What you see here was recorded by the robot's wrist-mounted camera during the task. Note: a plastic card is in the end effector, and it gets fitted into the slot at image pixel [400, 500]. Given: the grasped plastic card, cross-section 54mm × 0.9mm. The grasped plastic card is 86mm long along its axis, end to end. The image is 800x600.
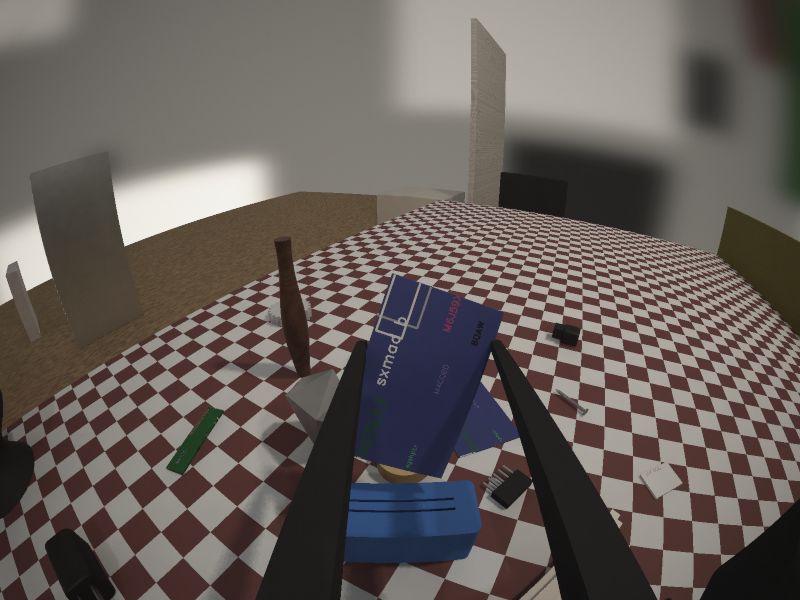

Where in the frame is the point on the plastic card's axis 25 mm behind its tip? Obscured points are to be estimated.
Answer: (405,420)
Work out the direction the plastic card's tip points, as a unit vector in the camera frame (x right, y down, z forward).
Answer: [-0.32, 0.95, -0.01]
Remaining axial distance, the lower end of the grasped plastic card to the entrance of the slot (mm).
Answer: 21 mm
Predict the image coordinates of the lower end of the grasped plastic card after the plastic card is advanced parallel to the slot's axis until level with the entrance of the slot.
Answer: (389,488)
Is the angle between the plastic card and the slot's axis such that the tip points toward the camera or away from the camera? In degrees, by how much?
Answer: 27° toward
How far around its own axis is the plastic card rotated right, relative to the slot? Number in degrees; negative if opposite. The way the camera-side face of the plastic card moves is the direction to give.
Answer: -1
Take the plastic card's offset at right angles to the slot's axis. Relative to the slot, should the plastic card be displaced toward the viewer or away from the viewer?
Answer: Toward the viewer
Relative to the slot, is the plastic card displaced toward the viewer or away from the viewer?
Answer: Away from the viewer
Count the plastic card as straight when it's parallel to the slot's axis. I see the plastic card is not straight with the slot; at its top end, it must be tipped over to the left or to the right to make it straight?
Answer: It must be tipped to the left.
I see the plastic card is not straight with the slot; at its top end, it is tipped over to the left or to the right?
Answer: It is tipped to the right.
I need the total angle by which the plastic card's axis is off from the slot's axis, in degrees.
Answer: 33
